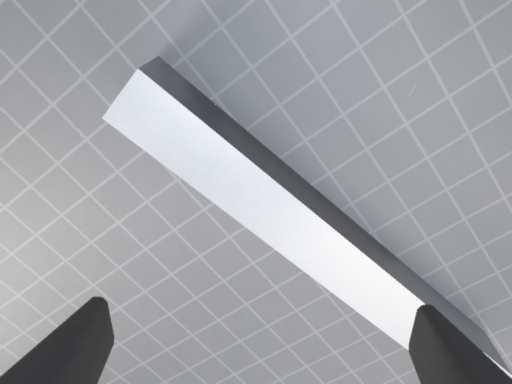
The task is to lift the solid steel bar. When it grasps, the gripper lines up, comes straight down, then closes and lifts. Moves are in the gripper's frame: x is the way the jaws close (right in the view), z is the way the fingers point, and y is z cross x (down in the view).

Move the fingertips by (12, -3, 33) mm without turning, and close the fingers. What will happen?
The fingers miss it, and close on air.
